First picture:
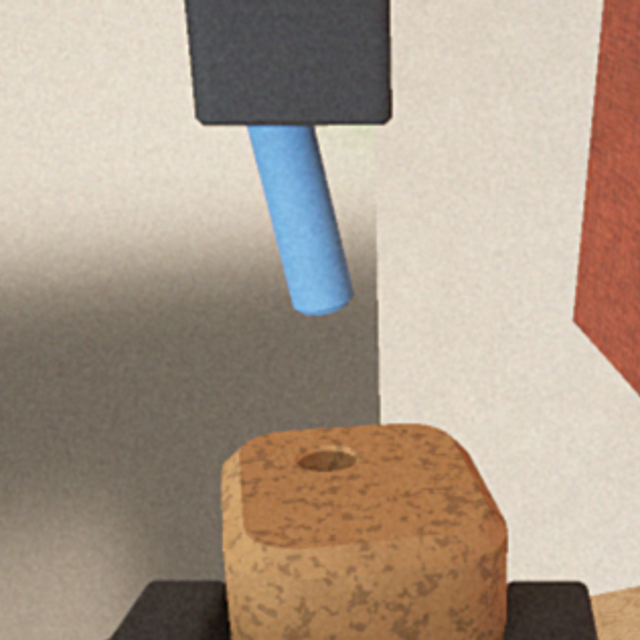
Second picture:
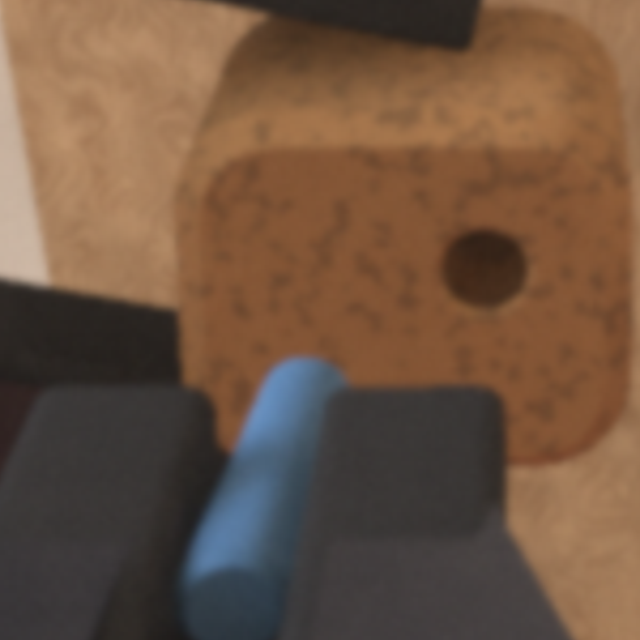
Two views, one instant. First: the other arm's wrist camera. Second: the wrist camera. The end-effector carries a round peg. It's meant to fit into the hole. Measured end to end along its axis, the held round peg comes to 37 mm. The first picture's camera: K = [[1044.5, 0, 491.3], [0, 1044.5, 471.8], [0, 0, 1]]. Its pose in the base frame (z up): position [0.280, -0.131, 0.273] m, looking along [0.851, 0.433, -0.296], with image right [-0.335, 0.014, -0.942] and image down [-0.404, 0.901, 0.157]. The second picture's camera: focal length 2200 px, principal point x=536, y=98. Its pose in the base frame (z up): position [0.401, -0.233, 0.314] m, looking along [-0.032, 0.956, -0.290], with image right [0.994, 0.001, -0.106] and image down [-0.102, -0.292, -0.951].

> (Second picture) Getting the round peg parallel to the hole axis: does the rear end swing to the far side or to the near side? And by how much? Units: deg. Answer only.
Far side, 11°
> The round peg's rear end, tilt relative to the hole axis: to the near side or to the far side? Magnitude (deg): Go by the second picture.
Near side, 11°
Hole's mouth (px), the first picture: x=327, y=458
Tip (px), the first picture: x=325, y=306
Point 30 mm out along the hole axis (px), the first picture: x=313, y=195
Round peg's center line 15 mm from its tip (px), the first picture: x=287, y=151
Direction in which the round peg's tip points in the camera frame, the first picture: [0.16, 0.88, 0.45]
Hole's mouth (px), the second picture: x=484, y=272
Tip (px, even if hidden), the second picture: x=307, y=399
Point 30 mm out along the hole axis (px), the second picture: x=474, y=466
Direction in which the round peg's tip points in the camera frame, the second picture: [0.00, -0.14, 0.99]
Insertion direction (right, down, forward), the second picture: [0.00, -0.33, 0.95]
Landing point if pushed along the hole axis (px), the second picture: x=334, y=270
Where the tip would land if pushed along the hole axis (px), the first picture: x=335, y=500
